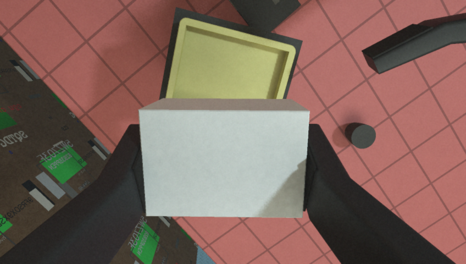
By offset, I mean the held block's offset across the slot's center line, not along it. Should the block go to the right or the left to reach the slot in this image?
The right
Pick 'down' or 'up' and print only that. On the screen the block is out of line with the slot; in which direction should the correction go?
up
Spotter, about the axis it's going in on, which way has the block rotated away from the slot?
Counterclockwise
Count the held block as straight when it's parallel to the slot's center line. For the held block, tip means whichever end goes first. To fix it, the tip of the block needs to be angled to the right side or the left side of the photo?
It needs to be angled to the left side.
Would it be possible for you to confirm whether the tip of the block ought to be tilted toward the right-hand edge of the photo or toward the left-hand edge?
It ought to be tilted toward the left-hand edge.
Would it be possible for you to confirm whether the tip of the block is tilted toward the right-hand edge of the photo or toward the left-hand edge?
It is tilted toward the right-hand edge.
